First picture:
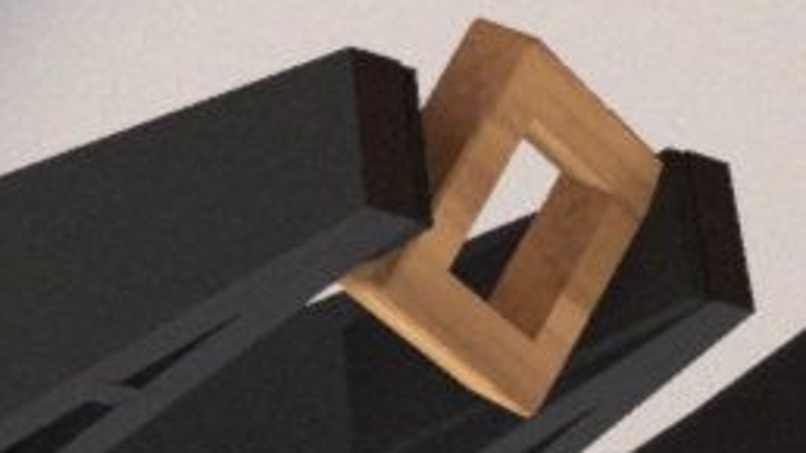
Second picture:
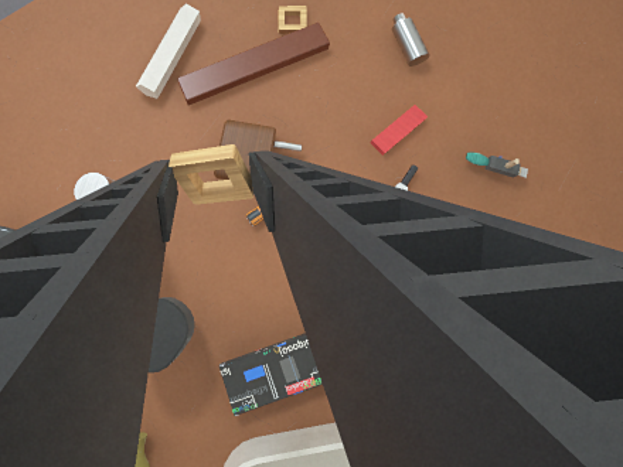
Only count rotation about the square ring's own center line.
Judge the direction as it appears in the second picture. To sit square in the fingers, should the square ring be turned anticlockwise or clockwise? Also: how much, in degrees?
18° clockwise
